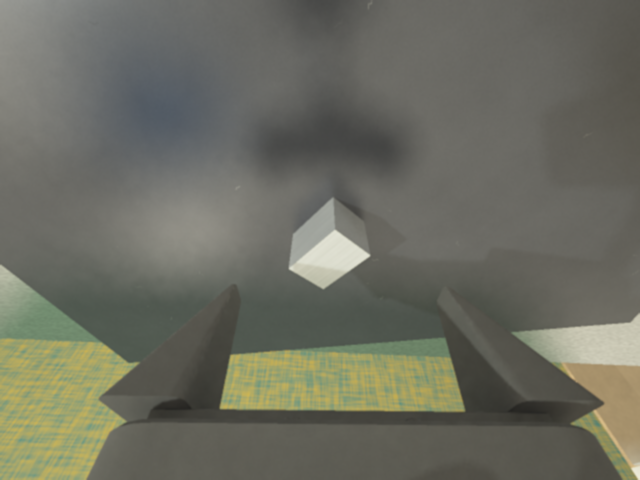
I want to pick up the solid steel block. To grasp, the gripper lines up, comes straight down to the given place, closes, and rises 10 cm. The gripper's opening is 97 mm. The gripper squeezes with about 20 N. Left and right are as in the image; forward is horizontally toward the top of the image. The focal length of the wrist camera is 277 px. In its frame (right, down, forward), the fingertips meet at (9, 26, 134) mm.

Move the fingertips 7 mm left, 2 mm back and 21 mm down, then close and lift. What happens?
The fingers miss it, and close on air.

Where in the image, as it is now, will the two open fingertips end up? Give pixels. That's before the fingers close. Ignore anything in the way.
(235, 263) and (414, 265)

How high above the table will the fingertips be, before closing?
37 mm

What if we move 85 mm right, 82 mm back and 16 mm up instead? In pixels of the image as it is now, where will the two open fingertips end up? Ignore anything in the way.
(393, 395) and (547, 397)

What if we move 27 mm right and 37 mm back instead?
(298, 334) and (468, 335)

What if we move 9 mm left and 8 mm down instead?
(224, 280) and (416, 282)

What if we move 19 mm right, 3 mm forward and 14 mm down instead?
(280, 266) and (469, 268)

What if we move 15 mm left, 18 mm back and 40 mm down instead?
(234, 260) and (387, 262)

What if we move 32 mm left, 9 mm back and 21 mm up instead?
(160, 342) and (377, 345)

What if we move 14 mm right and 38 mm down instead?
(278, 241) and (443, 242)
